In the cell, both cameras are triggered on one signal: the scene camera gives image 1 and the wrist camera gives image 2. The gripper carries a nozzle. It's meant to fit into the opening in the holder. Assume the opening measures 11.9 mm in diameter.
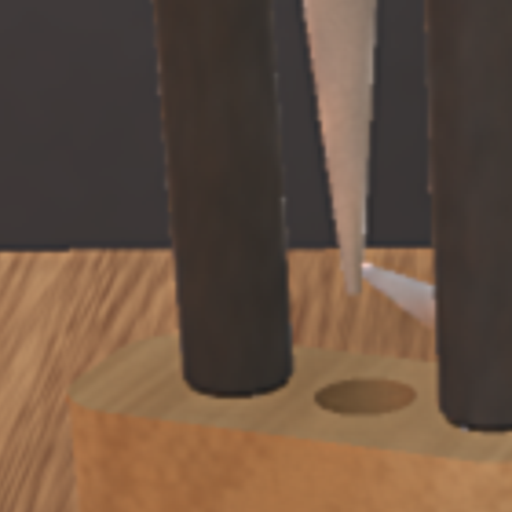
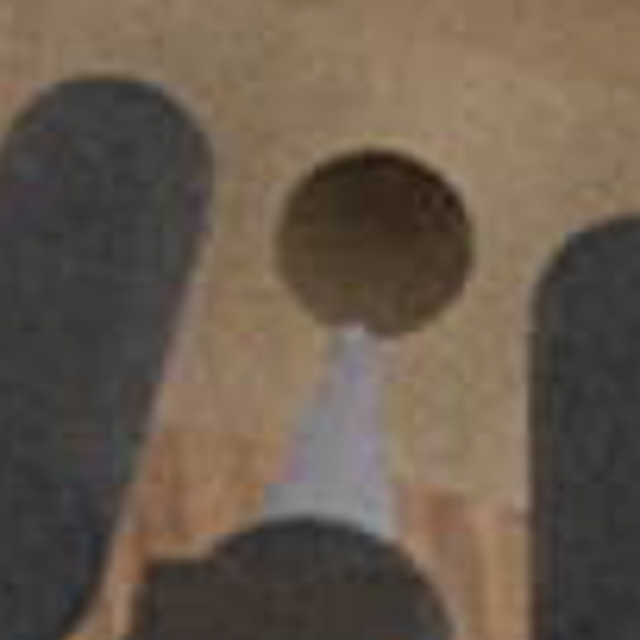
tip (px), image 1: (354, 292)
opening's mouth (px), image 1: (365, 396)
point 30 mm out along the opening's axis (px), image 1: (353, 142)
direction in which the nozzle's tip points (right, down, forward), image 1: [0.01, 0.88, 0.48]
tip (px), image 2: (354, 339)
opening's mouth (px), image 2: (374, 244)
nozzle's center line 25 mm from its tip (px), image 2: (327, 517)
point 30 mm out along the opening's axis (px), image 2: (347, 432)
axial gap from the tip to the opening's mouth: 13.0 mm
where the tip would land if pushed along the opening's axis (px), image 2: (366, 263)
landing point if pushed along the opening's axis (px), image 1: (359, 400)
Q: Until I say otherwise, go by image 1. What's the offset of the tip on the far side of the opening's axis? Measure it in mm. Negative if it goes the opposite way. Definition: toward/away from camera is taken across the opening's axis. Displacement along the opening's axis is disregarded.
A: -1.1
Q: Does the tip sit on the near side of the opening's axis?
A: yes
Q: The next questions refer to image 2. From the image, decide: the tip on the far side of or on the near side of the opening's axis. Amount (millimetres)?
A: far side, 1.3 mm
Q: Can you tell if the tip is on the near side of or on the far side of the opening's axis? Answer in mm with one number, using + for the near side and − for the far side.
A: -1.3
